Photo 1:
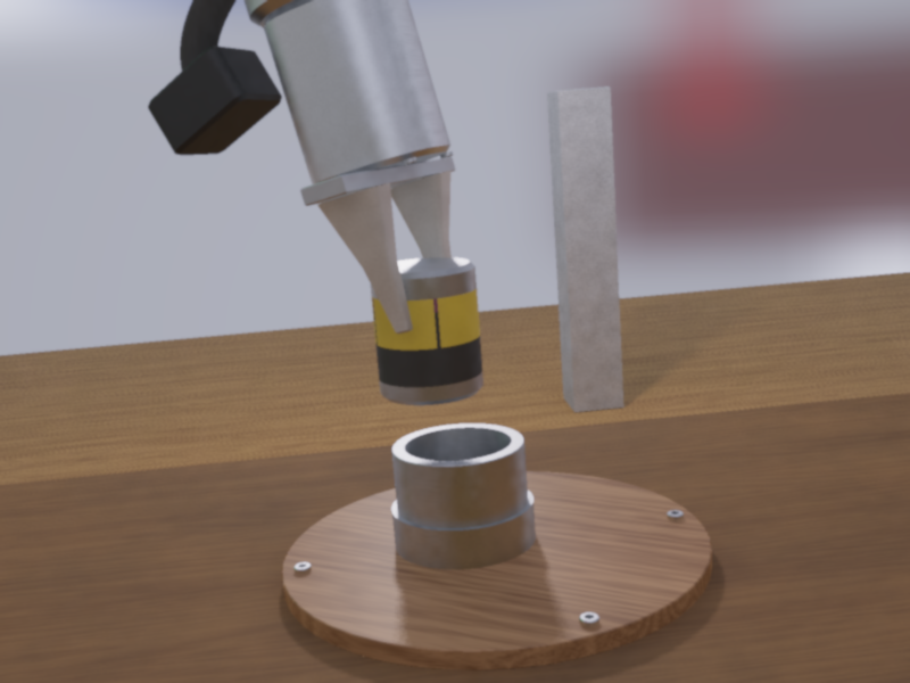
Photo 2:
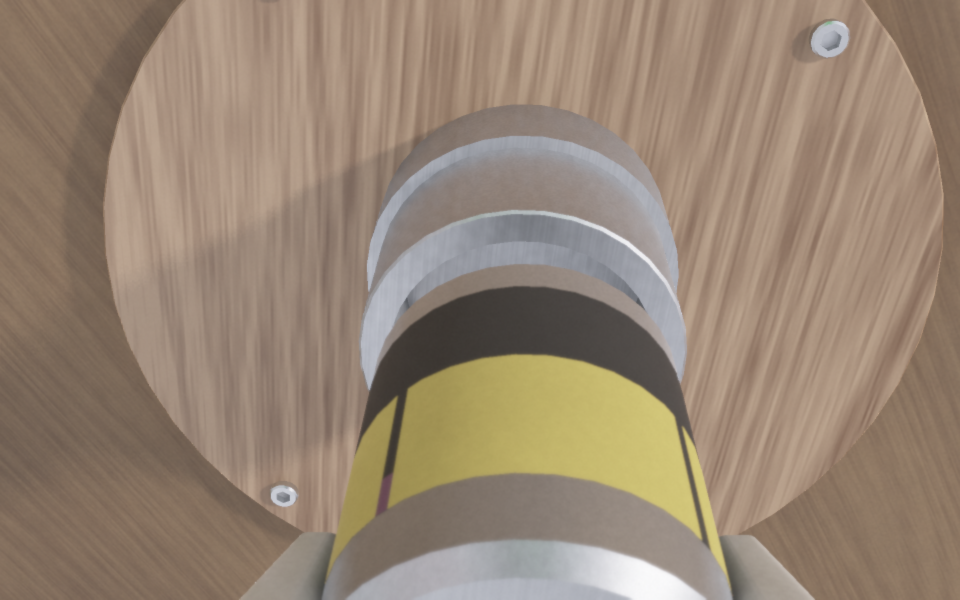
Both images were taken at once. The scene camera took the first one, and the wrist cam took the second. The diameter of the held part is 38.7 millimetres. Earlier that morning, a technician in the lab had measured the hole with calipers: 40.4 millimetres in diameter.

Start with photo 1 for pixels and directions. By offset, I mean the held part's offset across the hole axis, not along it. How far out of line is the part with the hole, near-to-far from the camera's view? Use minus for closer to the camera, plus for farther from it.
+3.9 mm
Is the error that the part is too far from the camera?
Yes
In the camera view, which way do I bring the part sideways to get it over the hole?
To the right
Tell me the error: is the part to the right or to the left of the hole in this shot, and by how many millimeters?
To the left, 8.0 millimeters
